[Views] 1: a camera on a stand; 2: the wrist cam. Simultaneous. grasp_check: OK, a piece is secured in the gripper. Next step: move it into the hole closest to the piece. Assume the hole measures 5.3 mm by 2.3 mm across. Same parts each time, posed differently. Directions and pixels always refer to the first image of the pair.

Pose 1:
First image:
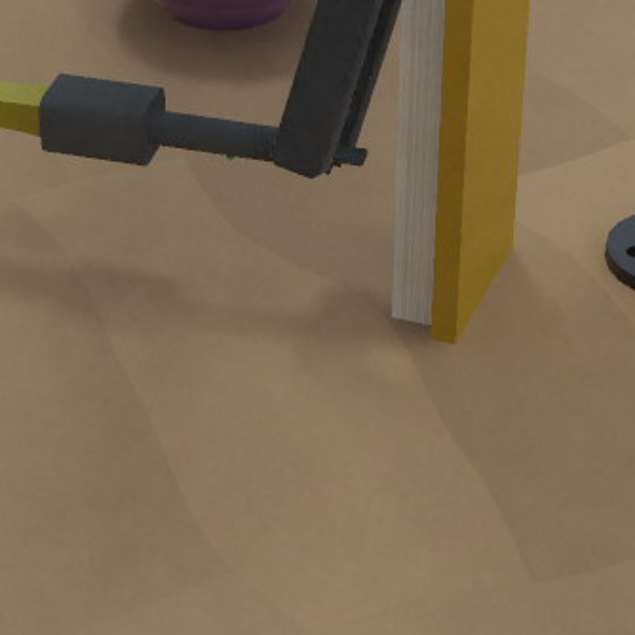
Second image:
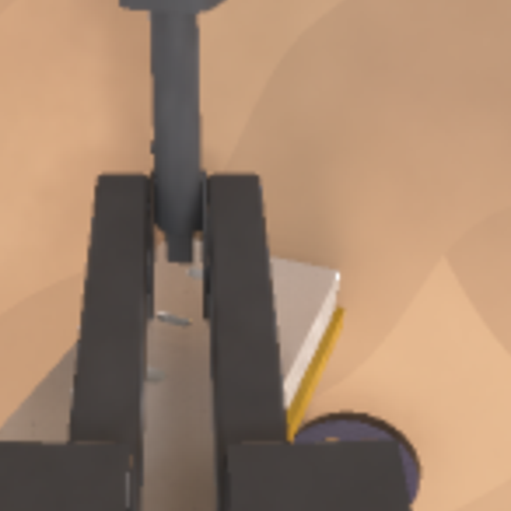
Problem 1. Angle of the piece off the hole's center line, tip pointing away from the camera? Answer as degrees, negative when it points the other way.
5
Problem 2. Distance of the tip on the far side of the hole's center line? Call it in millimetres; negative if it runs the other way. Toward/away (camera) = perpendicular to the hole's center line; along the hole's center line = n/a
0.6
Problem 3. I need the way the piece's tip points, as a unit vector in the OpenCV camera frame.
[0.95, 0.17, -0.25]

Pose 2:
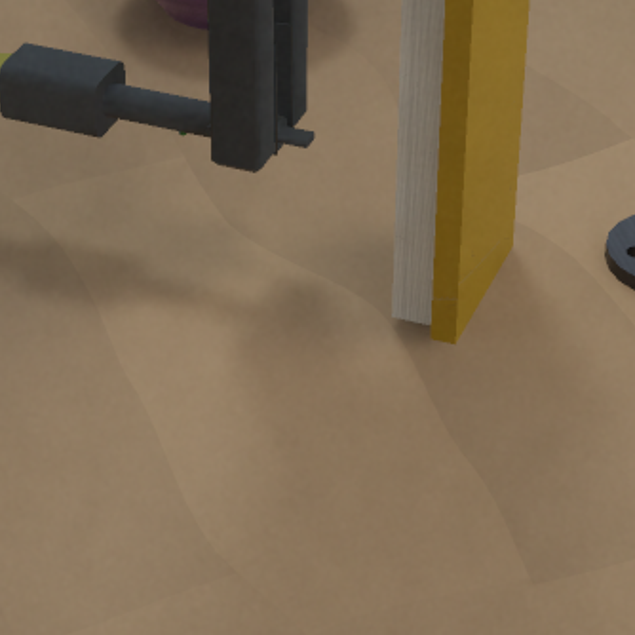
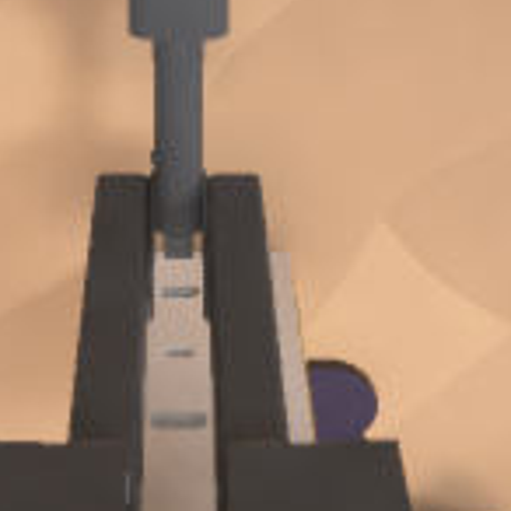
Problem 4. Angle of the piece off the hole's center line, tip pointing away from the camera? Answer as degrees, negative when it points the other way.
0
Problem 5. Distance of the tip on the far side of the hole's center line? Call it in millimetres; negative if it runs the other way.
0.0
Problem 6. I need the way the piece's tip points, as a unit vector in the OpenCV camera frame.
[0.92, 0.22, -0.32]

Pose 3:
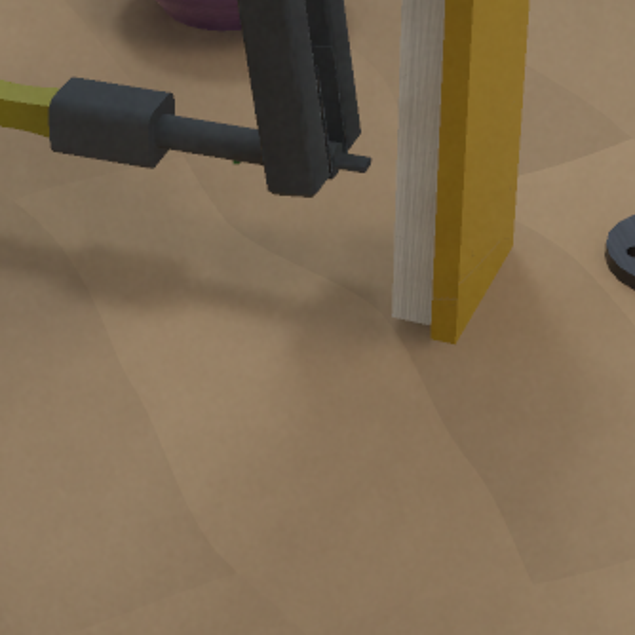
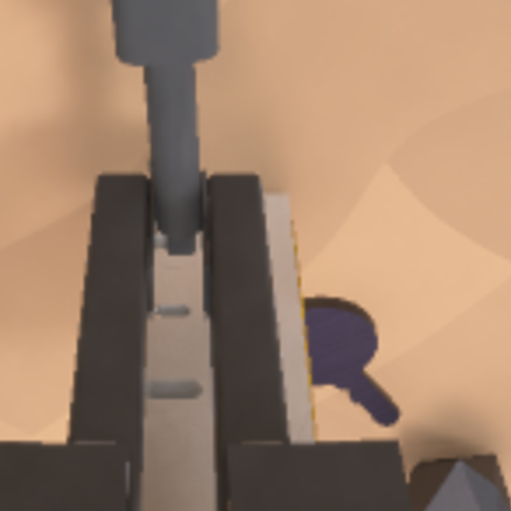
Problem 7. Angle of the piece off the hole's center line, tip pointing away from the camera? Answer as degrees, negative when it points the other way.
2
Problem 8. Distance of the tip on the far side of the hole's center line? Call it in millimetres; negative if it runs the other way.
3.3
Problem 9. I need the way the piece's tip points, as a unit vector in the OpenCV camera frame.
[0.94, 0.19, -0.28]

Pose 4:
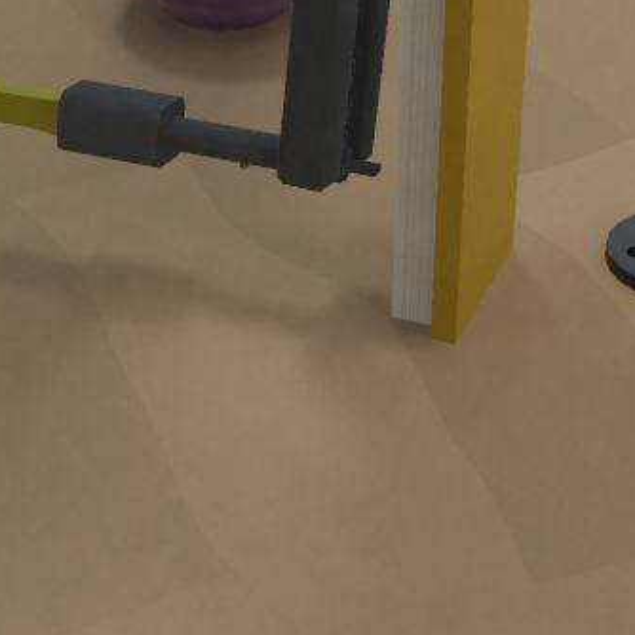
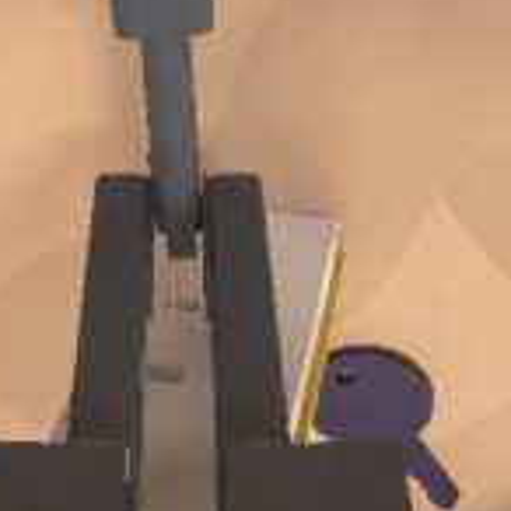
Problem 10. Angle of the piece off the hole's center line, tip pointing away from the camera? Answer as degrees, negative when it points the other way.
2
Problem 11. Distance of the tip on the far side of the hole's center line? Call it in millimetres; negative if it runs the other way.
1.0
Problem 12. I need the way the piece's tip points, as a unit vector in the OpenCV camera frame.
[0.94, 0.20, -0.29]

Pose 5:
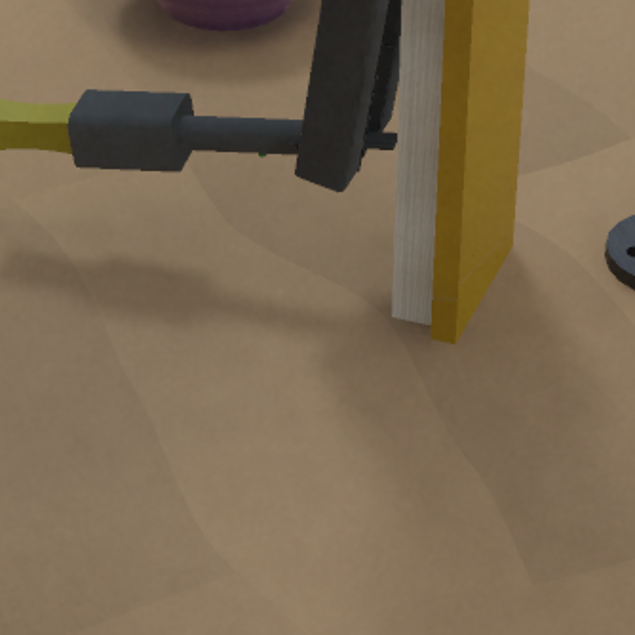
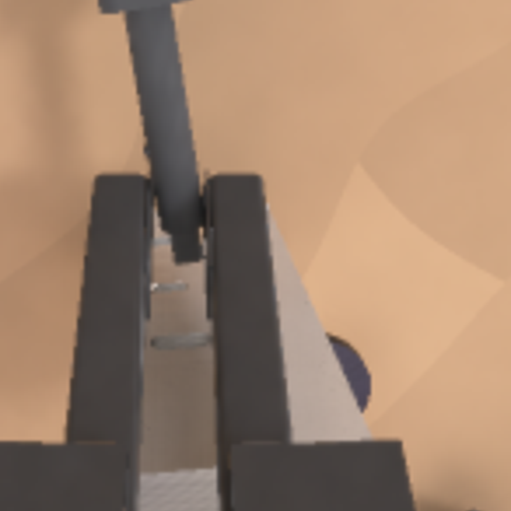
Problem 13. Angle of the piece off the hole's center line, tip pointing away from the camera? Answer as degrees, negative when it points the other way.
3
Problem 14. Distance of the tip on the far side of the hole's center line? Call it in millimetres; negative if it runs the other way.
1.8
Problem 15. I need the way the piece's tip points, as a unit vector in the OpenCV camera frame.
[0.96, 0.07, -0.29]
